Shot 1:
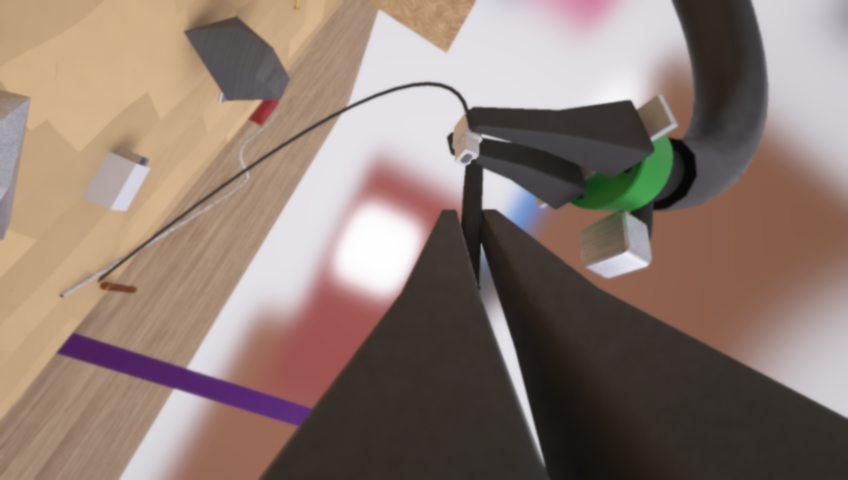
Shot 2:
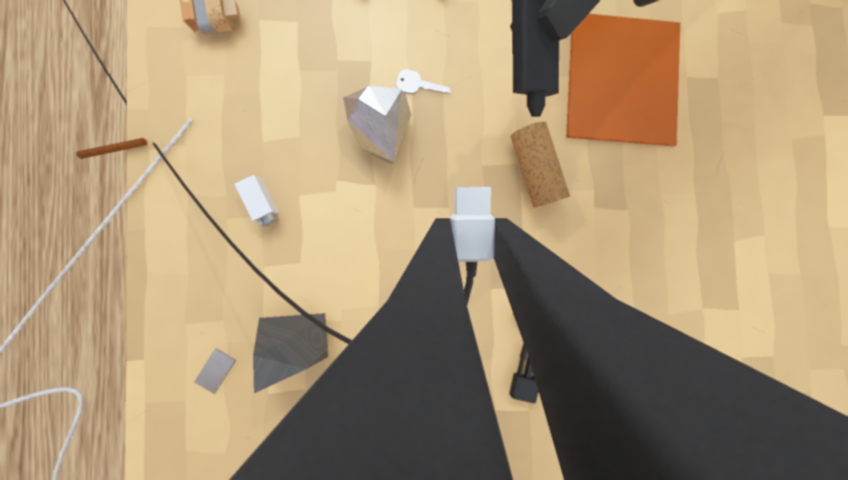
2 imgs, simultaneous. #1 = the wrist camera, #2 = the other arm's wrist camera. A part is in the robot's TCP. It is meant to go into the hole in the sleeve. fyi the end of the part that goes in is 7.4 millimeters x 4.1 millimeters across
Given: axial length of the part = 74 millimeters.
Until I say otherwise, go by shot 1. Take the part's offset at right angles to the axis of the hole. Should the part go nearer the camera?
No
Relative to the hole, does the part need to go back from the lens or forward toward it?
Back from the lens, 26.5 mm.
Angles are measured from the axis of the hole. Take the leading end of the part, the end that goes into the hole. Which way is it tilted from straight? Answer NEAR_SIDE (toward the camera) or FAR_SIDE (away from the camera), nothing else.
NEAR_SIDE
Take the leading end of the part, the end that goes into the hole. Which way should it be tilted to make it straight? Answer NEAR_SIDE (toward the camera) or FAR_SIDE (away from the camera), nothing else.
FAR_SIDE
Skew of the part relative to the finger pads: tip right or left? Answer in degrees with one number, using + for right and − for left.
6.5
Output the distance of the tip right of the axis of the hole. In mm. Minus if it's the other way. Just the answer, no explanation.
3.1
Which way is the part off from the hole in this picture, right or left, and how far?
Right, 3.1 mm
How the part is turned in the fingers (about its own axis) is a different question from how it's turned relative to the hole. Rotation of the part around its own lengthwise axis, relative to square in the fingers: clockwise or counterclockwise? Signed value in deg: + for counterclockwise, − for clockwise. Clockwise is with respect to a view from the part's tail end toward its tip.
2.4
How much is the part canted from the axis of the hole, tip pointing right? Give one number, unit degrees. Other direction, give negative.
1.0
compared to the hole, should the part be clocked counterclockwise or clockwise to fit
clockwise
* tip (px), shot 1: [473, 162]
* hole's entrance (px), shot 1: [466, 158]
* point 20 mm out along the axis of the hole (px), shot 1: [465, 192]
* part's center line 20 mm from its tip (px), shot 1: [471, 206]
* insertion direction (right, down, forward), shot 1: [0.09, -0.88, 0.46]
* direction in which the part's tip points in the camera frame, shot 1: [0.10, -0.90, 0.43]
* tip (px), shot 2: [536, 116]
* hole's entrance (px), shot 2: [472, 187]
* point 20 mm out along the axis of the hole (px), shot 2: [472, 124]
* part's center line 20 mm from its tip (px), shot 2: [536, 55]
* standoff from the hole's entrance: 24.3 mm
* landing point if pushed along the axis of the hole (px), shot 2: [533, 186]
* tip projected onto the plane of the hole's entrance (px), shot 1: [474, 116]
